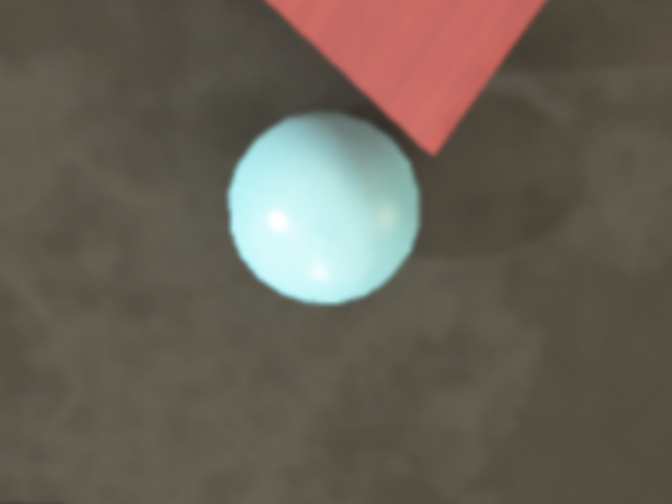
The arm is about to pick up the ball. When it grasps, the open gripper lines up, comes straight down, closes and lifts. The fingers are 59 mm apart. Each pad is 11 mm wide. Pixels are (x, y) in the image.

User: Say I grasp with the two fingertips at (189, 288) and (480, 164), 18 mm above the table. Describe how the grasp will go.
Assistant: It's held firmly, and lifts cleanly.
